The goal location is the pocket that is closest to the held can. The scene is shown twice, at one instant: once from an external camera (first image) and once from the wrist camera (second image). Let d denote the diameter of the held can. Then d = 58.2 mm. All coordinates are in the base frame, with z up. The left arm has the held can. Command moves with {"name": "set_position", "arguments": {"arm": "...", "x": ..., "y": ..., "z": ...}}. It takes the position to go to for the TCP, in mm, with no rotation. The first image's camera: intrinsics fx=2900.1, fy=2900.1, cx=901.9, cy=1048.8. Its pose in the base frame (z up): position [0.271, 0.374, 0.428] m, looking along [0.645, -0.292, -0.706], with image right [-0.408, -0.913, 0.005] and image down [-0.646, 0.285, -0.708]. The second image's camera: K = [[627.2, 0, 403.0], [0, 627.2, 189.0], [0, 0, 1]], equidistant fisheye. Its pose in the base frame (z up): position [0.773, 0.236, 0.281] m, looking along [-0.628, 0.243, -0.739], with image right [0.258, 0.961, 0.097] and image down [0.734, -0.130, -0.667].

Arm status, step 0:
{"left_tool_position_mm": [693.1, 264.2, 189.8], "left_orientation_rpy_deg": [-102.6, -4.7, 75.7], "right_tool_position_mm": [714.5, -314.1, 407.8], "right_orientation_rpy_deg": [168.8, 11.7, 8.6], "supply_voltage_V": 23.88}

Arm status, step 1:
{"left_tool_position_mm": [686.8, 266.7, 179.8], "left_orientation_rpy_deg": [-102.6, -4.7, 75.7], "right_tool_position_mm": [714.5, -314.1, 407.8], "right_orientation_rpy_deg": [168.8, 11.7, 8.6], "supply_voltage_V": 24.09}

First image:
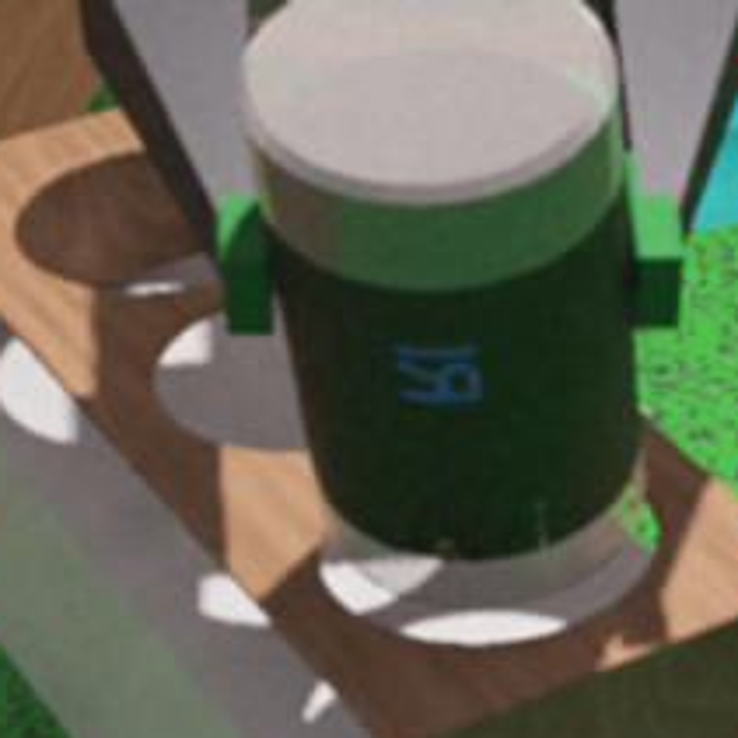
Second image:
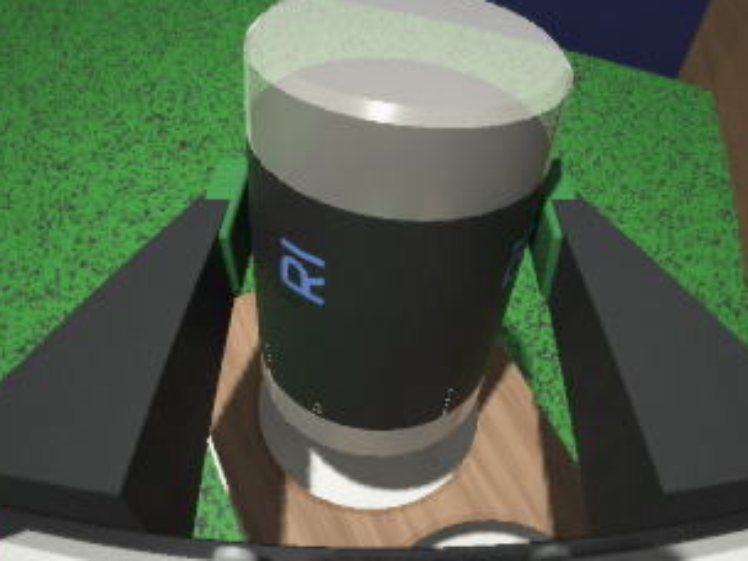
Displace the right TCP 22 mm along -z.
{"name": "set_position", "arguments": {"arm": "right", "x": 714.5, "y": -314.1, "z": 385.8}}
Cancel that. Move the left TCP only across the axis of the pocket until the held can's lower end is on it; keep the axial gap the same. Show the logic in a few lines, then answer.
Now at [686.8, 266.7, 179.8]
Move by [5.3, -1.4, 0.0]
x: 686.8 + 5.3 = 692.1
y: 266.7 - 1.4 = 265.3
z: 179.8 + 0.0 = 179.8
=> {"name": "set_position", "arguments": {"arm": "left", "x": 692.1, "y": 265.3, "z": 179.8}}
